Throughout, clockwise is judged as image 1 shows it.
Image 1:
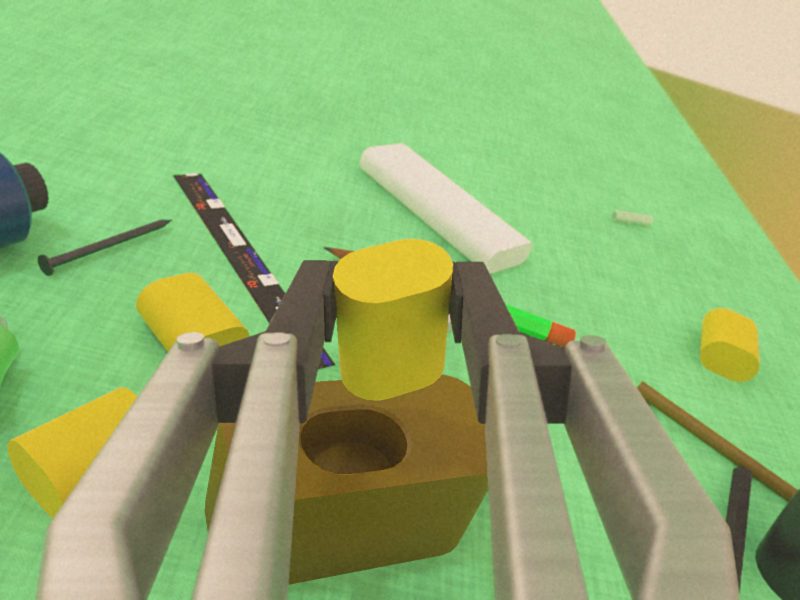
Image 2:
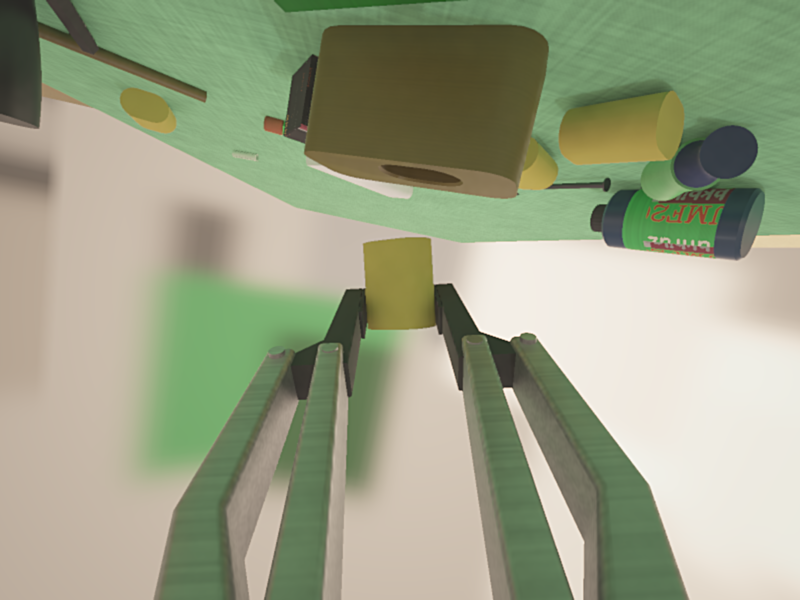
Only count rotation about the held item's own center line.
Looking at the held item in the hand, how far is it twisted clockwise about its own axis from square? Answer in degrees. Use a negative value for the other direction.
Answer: -21.9

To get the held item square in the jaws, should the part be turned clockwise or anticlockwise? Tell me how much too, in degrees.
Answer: 21.9 degrees clockwise
